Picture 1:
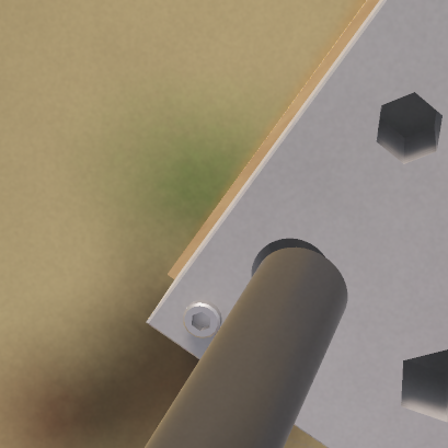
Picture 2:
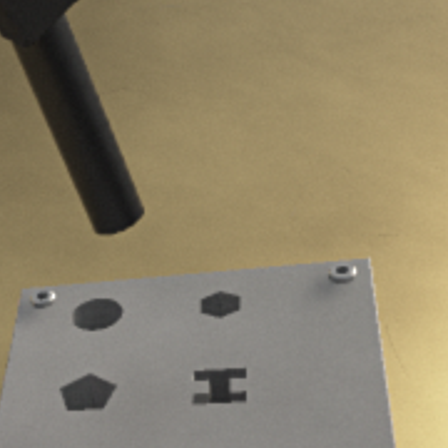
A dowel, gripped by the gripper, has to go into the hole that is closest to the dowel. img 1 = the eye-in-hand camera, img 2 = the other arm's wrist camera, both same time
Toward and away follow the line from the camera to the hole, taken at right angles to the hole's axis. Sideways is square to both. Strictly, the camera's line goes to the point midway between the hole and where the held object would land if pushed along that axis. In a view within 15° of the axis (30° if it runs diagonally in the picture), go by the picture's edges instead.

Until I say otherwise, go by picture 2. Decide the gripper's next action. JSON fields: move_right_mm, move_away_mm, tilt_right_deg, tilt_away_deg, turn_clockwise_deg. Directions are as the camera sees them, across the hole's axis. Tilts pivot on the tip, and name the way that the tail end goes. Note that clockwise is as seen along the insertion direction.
{"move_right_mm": -6.9, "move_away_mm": 0.3, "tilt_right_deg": 13, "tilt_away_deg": -3, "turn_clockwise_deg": 0}
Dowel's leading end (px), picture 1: (301, 290)
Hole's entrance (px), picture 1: (291, 277)
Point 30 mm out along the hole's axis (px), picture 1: (260, 368)
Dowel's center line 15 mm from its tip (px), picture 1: (261, 364)
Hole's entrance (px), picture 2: (96, 314)
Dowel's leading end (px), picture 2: (118, 218)
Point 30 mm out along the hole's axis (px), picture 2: (77, 190)
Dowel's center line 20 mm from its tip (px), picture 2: (81, 130)
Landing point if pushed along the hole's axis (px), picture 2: (130, 309)
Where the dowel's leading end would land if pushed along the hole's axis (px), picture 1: (318, 234)
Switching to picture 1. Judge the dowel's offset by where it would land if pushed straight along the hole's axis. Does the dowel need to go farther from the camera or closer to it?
Farther from the camera, by 6.7 mm.
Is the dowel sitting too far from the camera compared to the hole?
No
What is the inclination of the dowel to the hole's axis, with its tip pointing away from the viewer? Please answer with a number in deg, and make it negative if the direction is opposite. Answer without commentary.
-12
